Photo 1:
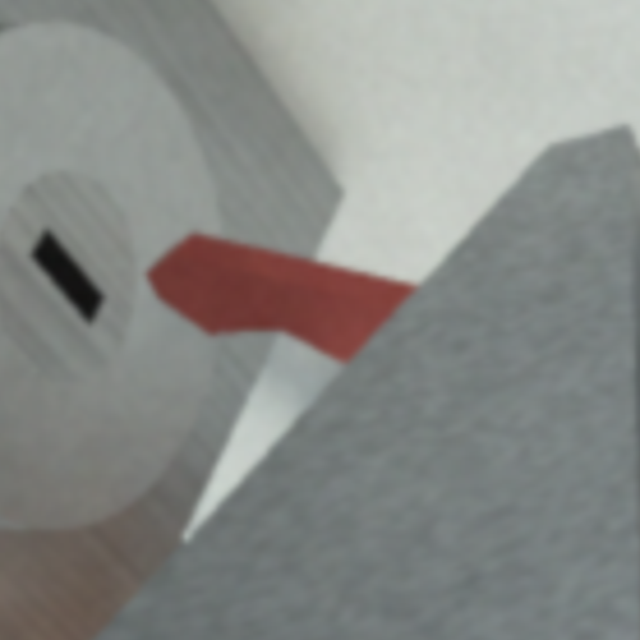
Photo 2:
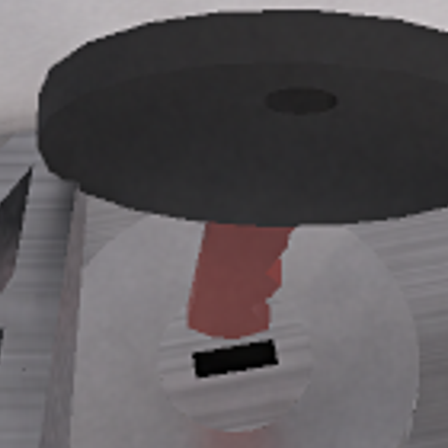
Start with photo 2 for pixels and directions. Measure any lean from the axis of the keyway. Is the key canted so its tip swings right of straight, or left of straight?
Left

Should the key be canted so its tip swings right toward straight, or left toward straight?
Right

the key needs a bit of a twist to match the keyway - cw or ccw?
ccw

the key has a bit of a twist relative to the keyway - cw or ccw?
cw

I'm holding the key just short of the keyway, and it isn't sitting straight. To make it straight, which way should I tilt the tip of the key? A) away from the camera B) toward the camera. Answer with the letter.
B

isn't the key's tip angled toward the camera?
no

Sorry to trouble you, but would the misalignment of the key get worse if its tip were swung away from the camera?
Yes
